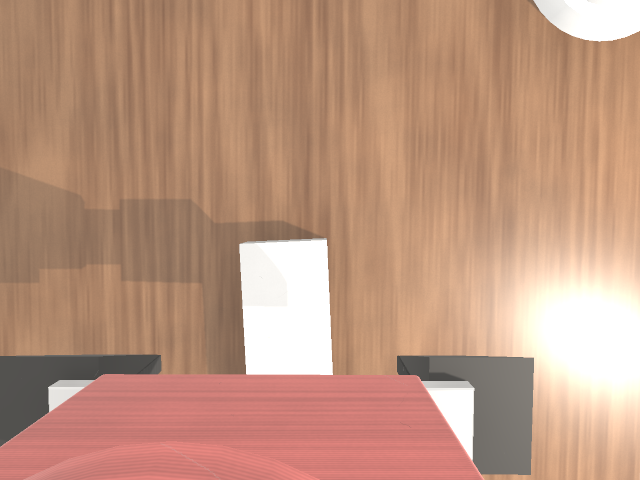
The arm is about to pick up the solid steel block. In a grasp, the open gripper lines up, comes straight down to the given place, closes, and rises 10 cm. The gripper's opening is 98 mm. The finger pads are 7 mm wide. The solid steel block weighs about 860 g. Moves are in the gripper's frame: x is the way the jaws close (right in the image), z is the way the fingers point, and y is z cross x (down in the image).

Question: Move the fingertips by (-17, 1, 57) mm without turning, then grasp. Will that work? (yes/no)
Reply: yes

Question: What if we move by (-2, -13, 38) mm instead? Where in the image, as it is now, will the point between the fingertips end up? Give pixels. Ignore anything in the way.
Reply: (282, 311)

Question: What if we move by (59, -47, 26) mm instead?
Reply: (408, 247)

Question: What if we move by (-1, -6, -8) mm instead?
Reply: (275, 357)

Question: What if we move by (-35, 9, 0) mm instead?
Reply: (195, 383)
